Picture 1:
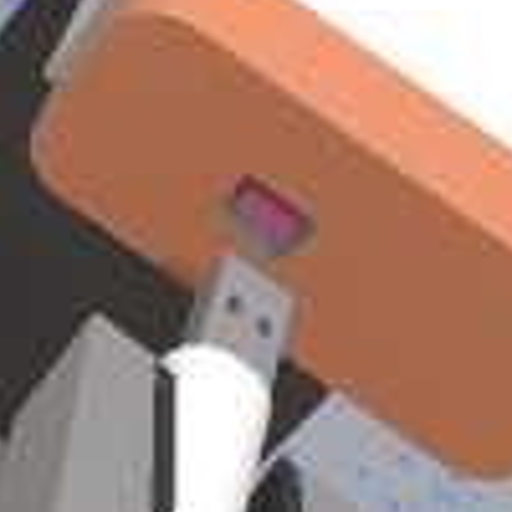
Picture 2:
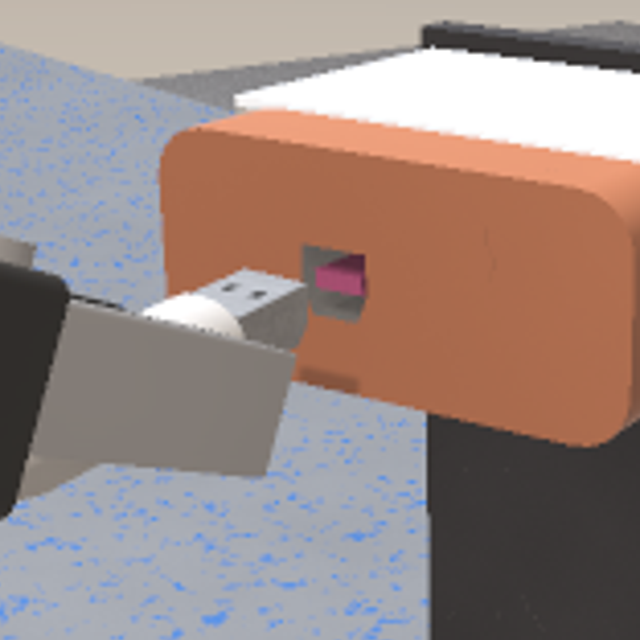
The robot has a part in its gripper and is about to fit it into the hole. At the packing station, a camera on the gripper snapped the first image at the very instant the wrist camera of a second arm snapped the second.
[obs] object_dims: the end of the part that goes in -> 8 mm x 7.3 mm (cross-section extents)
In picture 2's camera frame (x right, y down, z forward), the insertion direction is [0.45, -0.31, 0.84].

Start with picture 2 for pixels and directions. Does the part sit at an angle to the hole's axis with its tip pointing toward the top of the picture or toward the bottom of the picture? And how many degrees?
3 degrees up
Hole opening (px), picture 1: (262, 222)
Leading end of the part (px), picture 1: (240, 291)
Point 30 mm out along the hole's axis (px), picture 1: (190, 453)
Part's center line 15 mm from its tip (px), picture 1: (205, 415)
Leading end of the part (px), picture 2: (278, 307)
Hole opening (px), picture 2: (334, 284)
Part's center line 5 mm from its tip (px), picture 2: (249, 322)
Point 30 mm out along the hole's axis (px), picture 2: (146, 361)
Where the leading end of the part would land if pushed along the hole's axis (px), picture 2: (333, 284)
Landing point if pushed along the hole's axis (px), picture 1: (261, 222)
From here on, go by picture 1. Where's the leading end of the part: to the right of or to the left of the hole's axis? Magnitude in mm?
0 mm
